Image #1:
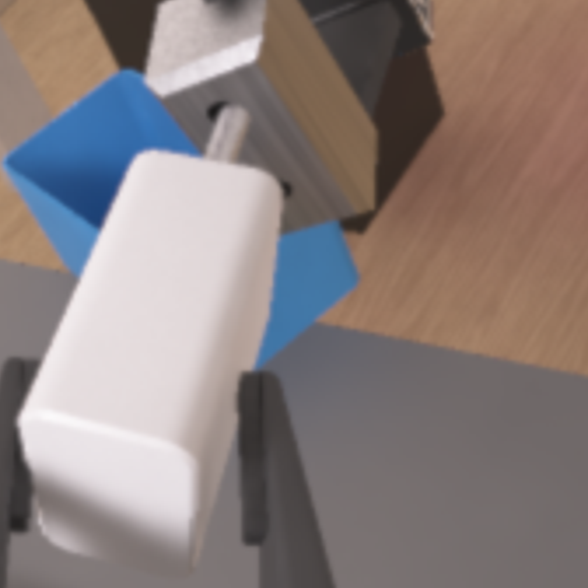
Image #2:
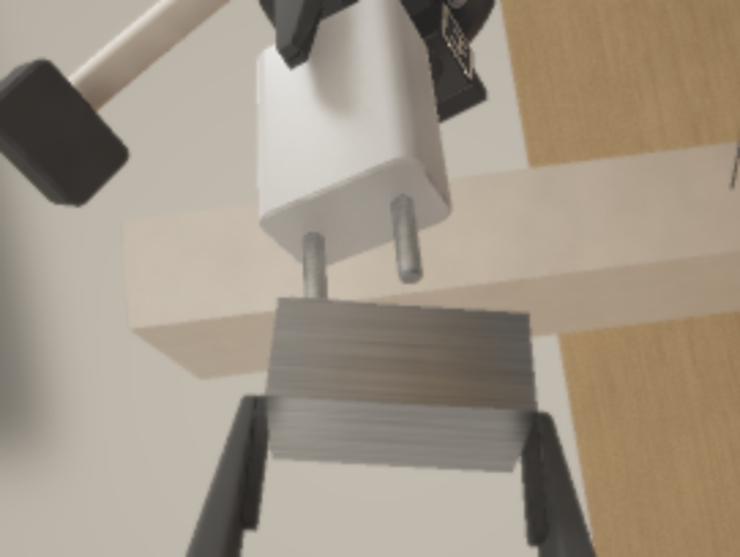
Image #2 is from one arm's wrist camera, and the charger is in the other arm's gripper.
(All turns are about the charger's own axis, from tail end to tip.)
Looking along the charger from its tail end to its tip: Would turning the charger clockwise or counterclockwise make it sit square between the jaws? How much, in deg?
5.7° clockwise
